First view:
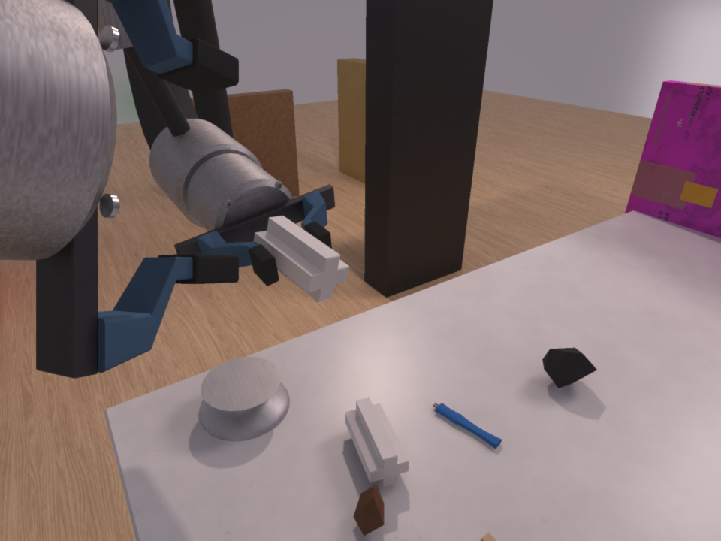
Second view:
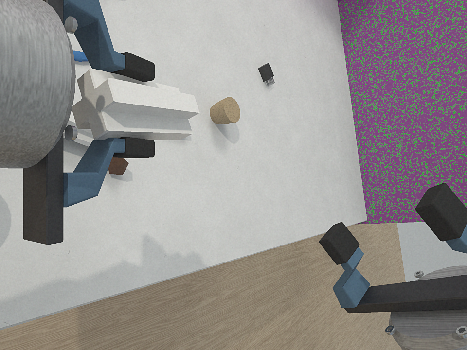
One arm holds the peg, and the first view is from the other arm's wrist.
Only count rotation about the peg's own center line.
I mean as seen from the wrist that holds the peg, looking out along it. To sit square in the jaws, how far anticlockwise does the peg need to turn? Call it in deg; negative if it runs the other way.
-18
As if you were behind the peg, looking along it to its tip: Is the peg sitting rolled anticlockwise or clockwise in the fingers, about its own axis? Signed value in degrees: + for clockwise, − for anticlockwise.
-18
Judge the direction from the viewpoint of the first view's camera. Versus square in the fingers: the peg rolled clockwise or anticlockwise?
clockwise
